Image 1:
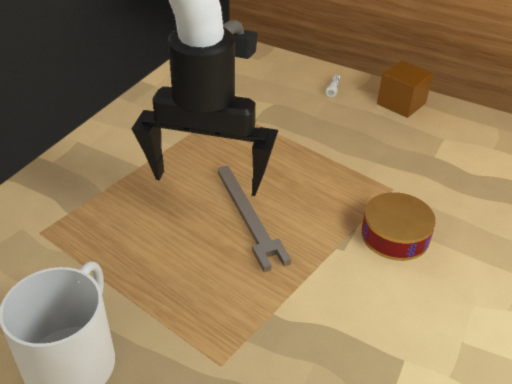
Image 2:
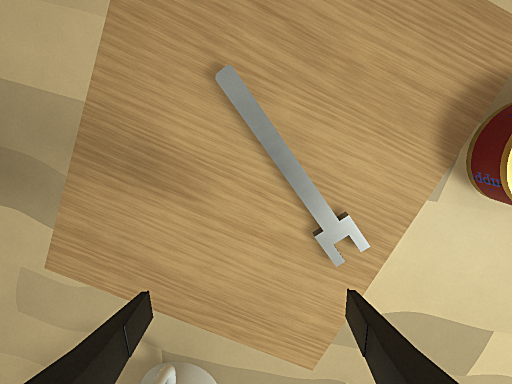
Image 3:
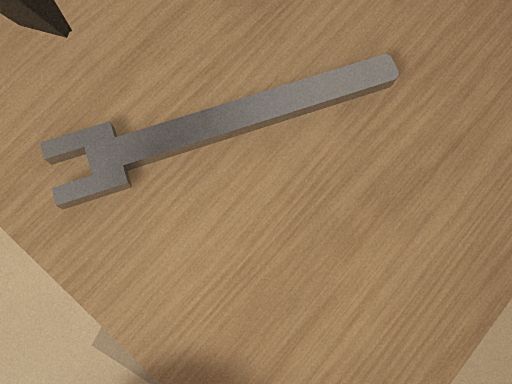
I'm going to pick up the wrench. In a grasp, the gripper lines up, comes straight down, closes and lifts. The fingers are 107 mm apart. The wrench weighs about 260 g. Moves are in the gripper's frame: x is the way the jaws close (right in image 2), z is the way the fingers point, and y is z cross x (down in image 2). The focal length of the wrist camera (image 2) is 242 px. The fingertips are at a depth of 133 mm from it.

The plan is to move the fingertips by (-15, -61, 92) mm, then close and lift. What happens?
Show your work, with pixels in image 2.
Open fingertips: (172, 169) and (297, 166)
Their height above the table: 3 mm
Way in: a finger hits the wrench at (299, 162).
Answer: A finger hits the wrench on the way in.
